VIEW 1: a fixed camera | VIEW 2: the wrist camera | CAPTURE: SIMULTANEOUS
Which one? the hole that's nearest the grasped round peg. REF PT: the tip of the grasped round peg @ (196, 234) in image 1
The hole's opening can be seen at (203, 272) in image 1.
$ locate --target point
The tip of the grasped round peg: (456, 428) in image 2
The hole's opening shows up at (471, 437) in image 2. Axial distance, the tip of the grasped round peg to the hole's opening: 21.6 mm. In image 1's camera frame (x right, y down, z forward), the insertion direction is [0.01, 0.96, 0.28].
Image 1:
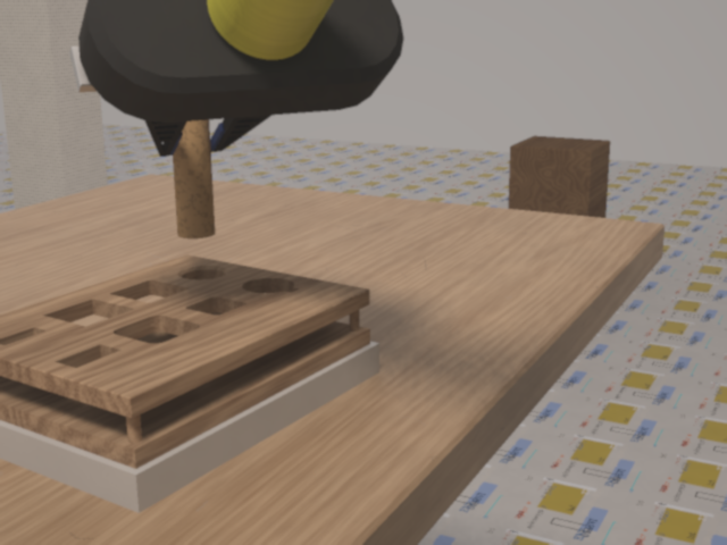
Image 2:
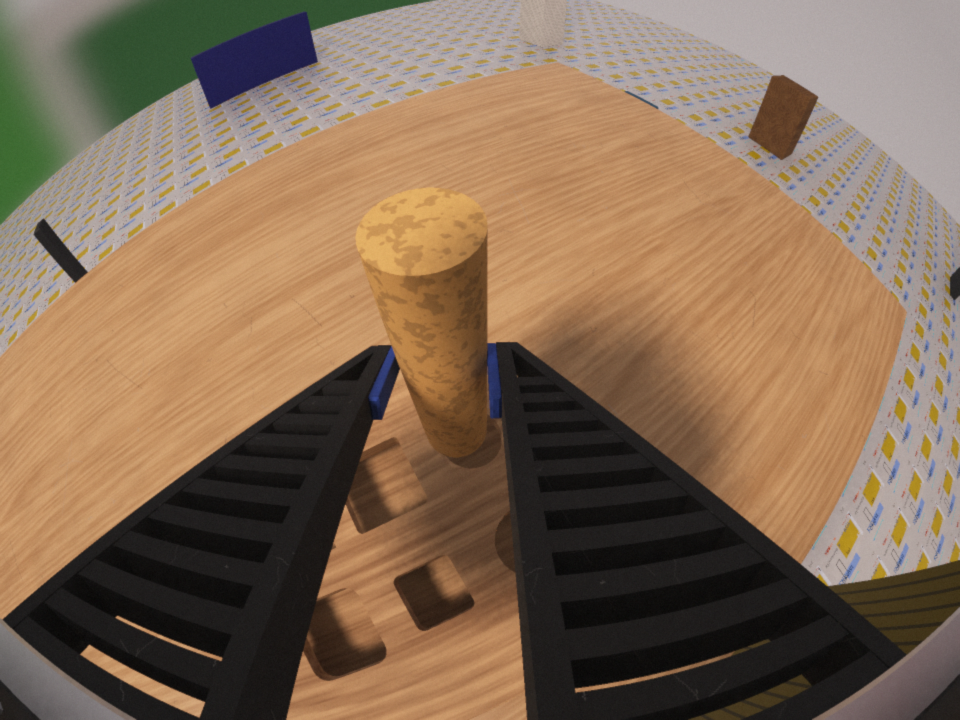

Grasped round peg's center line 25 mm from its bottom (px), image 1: (193, 185)
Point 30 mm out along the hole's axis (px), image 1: (200, 215)
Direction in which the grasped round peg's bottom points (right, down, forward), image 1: [0.01, 0.96, 0.28]
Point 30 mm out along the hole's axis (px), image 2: (467, 403)
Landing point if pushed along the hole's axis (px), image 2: (460, 449)
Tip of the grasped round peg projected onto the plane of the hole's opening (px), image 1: (198, 275)
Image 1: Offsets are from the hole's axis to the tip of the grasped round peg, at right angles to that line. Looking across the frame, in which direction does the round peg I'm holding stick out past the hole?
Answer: To the left.
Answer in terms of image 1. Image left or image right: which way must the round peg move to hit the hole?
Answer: Image right
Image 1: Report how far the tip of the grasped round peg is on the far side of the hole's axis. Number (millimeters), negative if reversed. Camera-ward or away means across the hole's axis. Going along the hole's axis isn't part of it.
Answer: -5.4
